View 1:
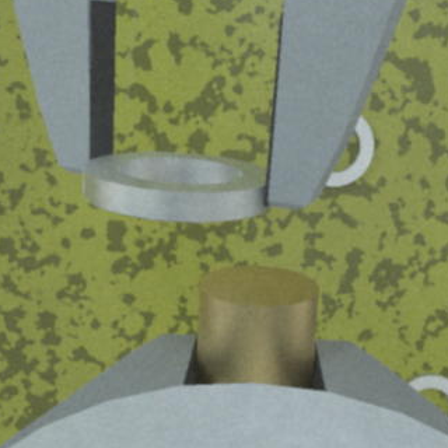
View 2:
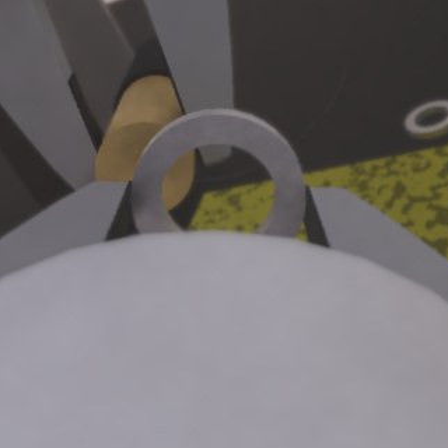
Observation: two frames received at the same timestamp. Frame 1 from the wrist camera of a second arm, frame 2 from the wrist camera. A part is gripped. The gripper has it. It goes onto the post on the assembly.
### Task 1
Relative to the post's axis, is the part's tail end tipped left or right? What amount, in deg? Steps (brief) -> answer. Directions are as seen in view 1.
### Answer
Leading end at (178, 196)
10 mm back along its center line: (181, 150)
If it were straight, that would be at (179, 150)
The difference has a component of 2.0 px right
At about 4.74 px/mm, that's 2.0 / 4.74 = 0.4 mm
Its tail end leans asin(0.4 / 10) = 2° that way, so its leading end points left
So: Right, 2°
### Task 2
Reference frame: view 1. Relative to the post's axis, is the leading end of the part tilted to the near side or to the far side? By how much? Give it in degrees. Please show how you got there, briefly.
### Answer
If it were straight, the part would be seen about 77° from end-on
It's seen about 76° from end-on
Its tail end leans 77 - 76 = 1° to the near side, so its leading end points to the far side
So: Far side, 1°
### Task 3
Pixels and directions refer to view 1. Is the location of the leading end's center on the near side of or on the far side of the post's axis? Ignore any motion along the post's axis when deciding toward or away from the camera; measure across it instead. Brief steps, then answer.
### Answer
View 1: leading end at (178, 196), post at (258, 284)
View 2: leading end at (218, 190), post at (144, 169)
Let g be the gap along the axis, d the offset away from view 1's camera, and s the offset to the right in view 1
s ≈ -17.6 mm
In view 1 it looks 18.0 mm out along the axis: 0.94 g + 0.34 d + 0.02 s = 18.0
In view 2 it looks 1.4 mm out along the axis: 0.33 g + 0.78 d + 0.53 s = 1.4
Solving: g = 17.2 mm, d = 6.5 mm
So: Far side
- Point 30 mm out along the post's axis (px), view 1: (264, 143)
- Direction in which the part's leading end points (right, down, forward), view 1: [-0.07, 0.94, 0.32]
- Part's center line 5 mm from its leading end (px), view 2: (218, 198)
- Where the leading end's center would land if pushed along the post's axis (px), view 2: (216, 167)
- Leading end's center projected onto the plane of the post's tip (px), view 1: (178, 272)
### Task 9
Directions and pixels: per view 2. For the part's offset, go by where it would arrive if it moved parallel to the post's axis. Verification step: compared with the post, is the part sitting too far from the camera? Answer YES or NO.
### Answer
NO
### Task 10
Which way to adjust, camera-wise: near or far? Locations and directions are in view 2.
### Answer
Far.
